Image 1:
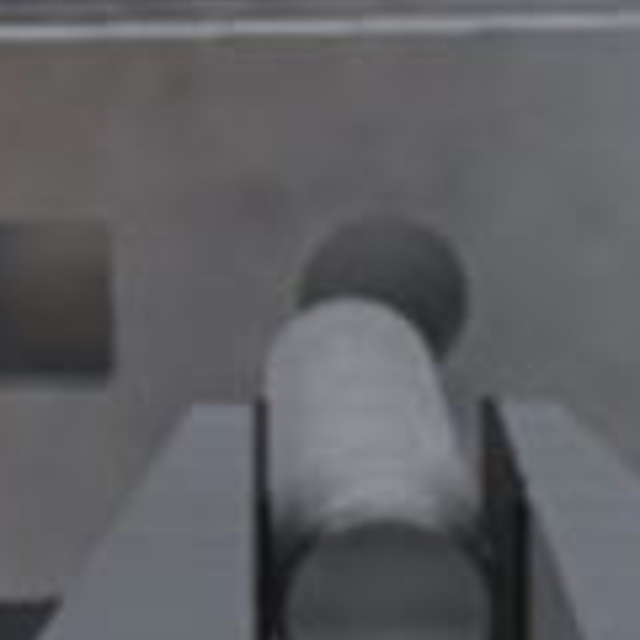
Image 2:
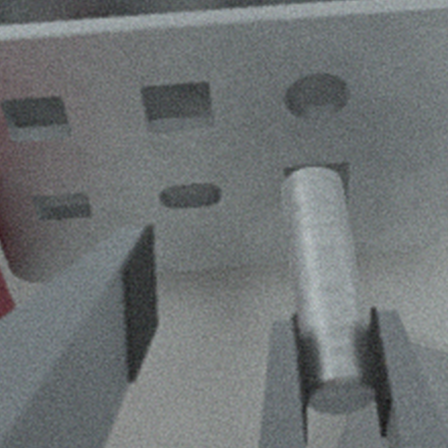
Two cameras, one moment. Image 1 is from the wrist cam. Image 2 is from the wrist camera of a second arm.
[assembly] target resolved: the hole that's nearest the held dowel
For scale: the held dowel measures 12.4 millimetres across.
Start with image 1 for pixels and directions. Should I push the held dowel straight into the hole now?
Not yet. Move the held dowel 4 mm right. Then push it straight in.
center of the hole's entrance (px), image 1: [384, 299]
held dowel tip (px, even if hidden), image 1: [349, 378]
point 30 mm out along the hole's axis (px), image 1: [409, 401]
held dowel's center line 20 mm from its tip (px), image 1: [363, 466]
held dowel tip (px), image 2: [311, 184]
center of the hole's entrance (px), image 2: [317, 97]
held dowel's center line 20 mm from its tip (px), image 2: [323, 269]
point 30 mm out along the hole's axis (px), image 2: [334, 205]
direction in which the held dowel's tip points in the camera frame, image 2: [-0.09, -0.66, 0.75]
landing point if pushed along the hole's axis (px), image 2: [299, 97]
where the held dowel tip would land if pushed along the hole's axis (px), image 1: [337, 298]

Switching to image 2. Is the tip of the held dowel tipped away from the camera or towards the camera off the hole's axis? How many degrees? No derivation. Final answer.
0°

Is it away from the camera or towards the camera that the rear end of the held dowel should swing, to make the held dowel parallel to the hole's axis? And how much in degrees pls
0°
